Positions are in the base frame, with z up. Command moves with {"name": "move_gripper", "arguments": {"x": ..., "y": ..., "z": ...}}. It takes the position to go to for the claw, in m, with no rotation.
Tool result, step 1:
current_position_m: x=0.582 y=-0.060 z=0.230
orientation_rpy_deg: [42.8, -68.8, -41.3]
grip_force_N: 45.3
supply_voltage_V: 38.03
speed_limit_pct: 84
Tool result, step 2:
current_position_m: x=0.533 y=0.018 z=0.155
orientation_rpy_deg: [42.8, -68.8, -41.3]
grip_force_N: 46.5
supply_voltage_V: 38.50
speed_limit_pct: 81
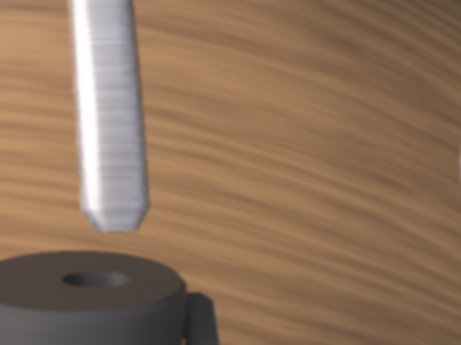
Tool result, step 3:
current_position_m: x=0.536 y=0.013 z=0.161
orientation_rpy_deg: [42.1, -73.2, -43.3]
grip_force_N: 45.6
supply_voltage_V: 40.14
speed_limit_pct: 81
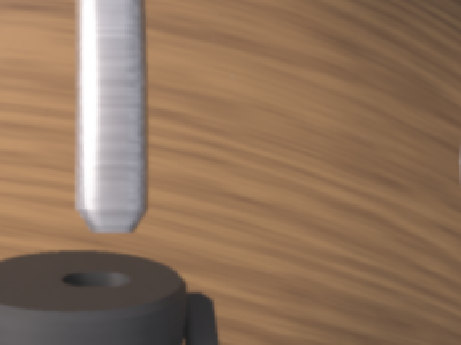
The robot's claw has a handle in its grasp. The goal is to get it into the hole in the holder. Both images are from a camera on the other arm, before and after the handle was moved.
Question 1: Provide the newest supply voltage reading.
40.14 V
